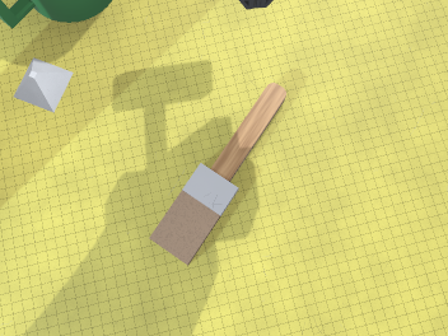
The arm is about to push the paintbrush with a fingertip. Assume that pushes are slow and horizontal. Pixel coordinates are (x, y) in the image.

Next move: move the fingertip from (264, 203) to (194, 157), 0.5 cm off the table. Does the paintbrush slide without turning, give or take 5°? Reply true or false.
false
